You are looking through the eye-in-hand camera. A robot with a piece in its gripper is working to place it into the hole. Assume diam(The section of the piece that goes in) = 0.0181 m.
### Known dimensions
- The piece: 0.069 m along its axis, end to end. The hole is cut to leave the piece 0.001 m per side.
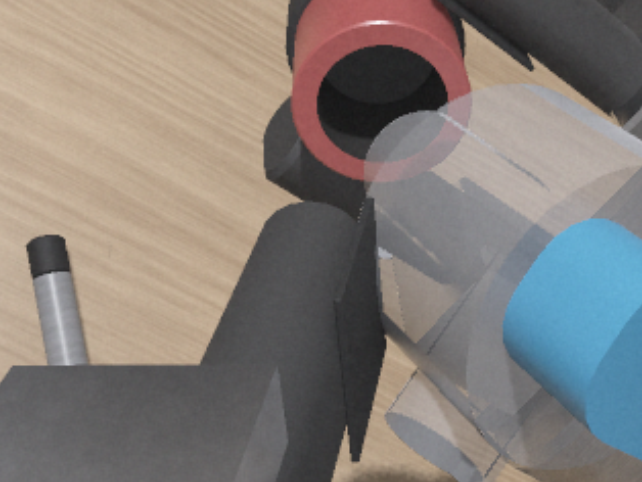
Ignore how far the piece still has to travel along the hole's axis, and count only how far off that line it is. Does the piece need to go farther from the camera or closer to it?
Closer to the camera, by 8.4 mm.
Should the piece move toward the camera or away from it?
toward
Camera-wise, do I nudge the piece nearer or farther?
nearer
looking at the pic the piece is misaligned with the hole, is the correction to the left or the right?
to the left
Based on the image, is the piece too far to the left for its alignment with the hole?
No
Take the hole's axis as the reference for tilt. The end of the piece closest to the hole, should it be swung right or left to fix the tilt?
It should be swung right.
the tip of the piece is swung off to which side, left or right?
left
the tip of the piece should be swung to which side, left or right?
right
